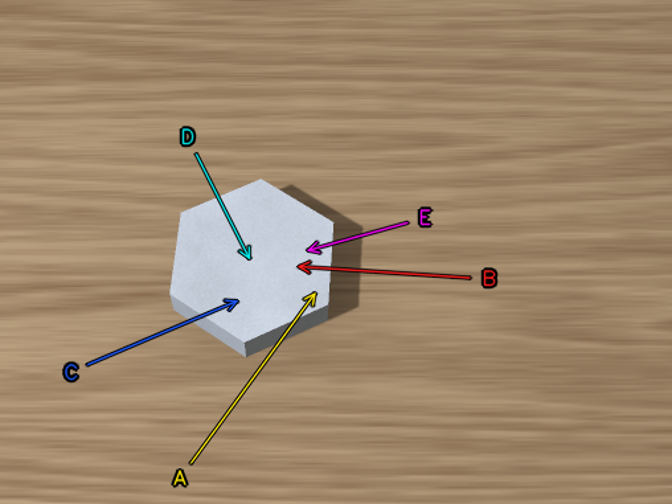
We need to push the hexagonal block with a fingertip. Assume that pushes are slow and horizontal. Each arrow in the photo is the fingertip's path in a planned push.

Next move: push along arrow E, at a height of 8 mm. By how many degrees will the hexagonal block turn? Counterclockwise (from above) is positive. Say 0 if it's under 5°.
0

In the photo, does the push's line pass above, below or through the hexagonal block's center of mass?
Through it

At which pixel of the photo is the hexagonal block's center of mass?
[253, 266]

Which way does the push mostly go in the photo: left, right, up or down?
left

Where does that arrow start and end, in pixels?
From [407, 222] to [308, 250]
